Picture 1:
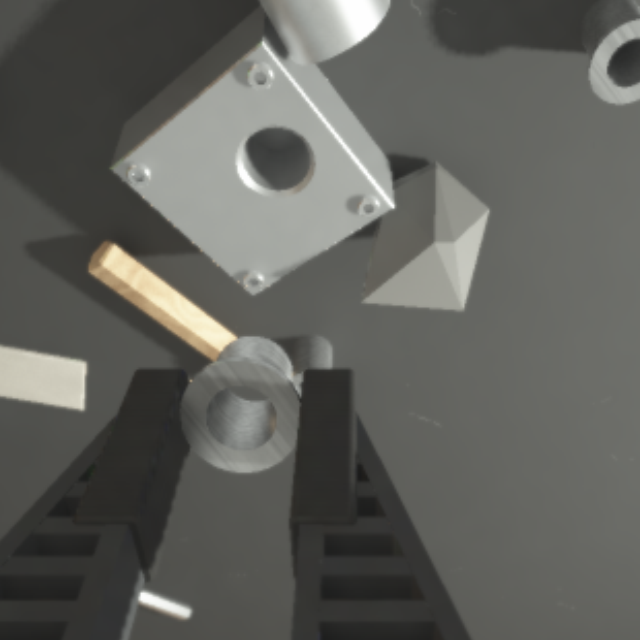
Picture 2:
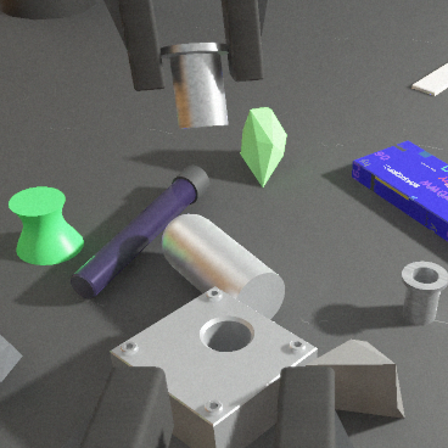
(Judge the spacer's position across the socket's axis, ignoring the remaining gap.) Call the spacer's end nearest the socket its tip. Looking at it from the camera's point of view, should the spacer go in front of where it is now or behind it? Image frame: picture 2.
front

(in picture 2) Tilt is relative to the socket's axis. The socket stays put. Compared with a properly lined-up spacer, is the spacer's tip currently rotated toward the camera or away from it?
The tip is rotated 27° toward the camera.

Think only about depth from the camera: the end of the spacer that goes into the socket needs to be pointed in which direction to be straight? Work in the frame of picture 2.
Away from the camera

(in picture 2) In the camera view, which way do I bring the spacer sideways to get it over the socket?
To the right
